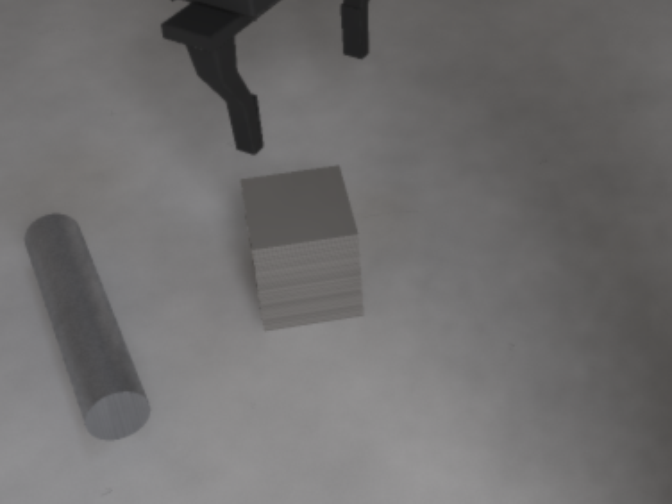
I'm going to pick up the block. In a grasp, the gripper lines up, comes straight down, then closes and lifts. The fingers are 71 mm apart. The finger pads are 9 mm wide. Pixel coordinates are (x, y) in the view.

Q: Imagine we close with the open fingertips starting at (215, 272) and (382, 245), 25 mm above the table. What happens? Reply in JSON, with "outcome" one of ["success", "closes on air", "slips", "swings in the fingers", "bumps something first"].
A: {"outcome": "success"}
